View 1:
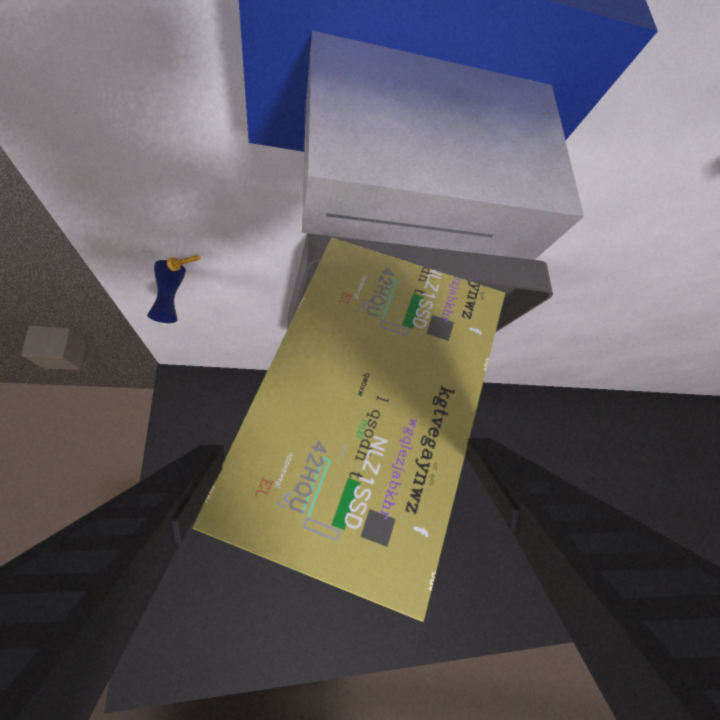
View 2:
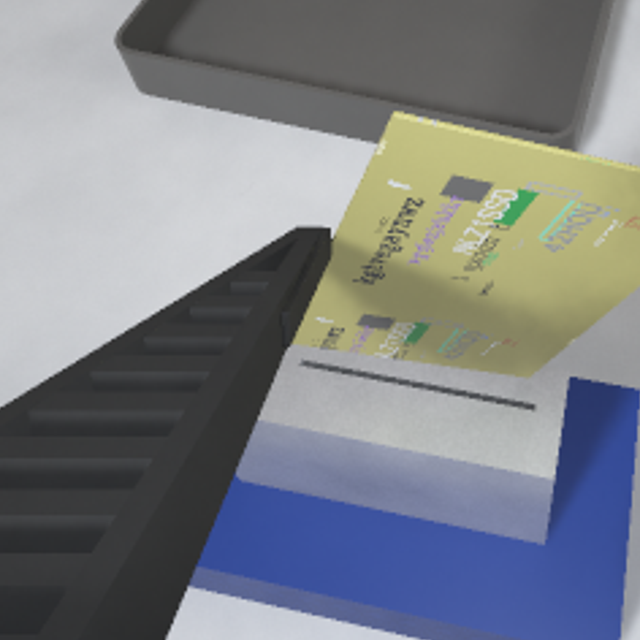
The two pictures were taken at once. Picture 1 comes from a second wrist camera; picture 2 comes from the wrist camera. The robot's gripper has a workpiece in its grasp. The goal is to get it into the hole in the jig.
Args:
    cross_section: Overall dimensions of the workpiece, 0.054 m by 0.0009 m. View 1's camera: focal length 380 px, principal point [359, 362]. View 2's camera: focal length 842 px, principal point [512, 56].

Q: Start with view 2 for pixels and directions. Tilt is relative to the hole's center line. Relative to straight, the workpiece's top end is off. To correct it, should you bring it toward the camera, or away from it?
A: away
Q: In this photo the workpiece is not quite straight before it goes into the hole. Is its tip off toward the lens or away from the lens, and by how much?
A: Away from the lens, 9°
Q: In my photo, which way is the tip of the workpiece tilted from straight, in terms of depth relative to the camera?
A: Away from the camera
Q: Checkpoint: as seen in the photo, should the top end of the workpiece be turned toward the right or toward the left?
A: left
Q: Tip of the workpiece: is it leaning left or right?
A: Left.
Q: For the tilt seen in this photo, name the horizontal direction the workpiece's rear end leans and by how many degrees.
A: Right, 19°
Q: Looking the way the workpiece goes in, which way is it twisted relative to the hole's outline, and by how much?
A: Counterclockwise, 11°
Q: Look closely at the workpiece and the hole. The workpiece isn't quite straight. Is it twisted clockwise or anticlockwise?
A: anticlockwise
